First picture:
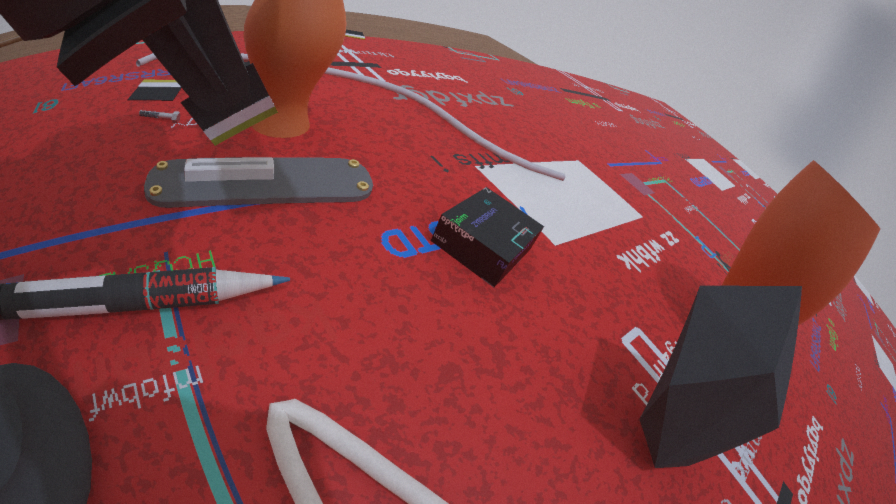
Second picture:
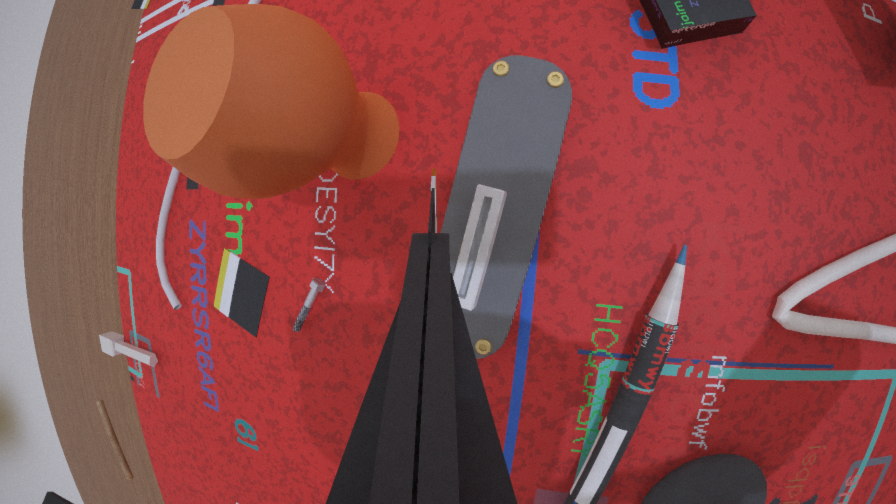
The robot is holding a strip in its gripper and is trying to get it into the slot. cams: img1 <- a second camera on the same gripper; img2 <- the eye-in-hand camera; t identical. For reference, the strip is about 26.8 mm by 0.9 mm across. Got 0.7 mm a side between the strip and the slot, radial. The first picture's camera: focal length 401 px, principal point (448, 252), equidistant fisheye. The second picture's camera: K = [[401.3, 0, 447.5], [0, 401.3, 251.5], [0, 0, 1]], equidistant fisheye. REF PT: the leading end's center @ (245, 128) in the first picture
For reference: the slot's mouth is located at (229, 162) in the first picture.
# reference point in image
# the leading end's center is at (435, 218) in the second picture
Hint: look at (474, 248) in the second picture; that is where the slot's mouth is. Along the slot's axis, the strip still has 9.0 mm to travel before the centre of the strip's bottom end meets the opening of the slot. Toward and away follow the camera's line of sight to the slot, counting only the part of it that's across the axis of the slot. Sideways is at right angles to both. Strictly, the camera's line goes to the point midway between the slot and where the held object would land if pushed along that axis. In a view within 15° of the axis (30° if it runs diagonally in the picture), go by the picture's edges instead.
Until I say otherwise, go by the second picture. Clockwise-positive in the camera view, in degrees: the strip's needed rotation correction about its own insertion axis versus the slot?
10.2°
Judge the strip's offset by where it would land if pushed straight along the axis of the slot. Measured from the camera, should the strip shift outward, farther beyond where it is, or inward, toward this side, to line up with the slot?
Inward
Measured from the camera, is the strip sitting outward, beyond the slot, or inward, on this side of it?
Outward
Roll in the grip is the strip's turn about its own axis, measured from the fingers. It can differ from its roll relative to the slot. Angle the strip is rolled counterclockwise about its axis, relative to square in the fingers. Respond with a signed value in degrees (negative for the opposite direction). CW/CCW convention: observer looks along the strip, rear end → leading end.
0.0
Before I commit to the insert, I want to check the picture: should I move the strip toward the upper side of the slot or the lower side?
Move it toward the lower side in the picture.
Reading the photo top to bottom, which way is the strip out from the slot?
Toward the top
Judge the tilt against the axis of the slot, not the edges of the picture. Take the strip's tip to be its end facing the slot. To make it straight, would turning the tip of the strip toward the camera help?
Yes
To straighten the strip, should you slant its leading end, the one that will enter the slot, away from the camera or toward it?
toward
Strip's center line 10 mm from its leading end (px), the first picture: (235, 112)
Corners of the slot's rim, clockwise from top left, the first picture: (192, 162), (266, 160), (266, 164), (191, 165)
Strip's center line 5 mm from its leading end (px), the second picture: (434, 228)
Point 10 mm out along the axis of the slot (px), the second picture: (464, 251)
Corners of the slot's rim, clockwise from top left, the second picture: (484, 195), (492, 198), (464, 299), (457, 296)
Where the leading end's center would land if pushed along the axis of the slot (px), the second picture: (446, 217)
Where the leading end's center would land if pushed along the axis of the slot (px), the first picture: (244, 148)
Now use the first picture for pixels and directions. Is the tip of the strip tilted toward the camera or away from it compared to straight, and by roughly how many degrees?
Away from the camera, 25.0°
